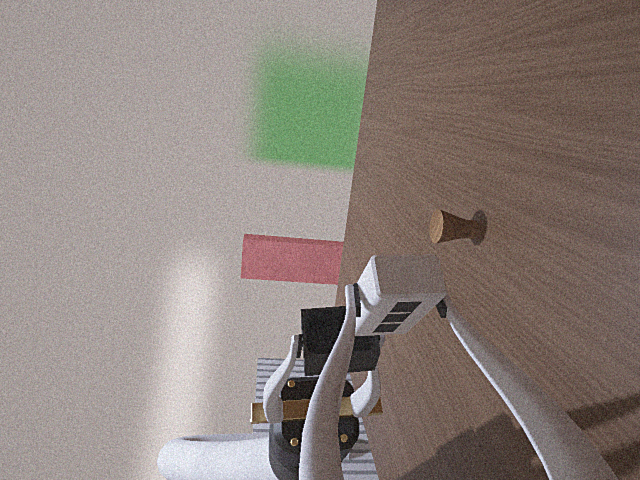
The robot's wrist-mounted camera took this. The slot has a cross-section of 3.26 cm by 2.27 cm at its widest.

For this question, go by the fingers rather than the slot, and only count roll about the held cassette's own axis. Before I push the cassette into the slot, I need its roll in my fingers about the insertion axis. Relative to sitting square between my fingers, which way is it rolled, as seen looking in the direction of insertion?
Counterclockwise
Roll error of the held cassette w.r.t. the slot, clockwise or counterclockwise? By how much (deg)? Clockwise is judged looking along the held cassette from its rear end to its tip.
Counterclockwise, 1°
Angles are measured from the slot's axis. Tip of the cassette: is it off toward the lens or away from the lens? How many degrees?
Away from the lens, 6°
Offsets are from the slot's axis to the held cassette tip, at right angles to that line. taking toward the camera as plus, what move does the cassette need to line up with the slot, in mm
+5.7 mm
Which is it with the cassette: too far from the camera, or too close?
Too far from the camera, 5.7 mm.
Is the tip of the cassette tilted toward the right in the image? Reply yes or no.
no
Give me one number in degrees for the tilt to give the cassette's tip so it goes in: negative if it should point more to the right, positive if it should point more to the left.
-9°
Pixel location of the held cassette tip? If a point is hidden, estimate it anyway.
[376, 316]
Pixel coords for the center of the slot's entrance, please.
[339, 329]
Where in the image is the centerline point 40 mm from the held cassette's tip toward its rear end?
[404, 280]
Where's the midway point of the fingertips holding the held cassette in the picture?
[394, 288]
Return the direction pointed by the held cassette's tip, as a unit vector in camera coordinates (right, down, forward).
[-0.17, 0.50, 0.85]
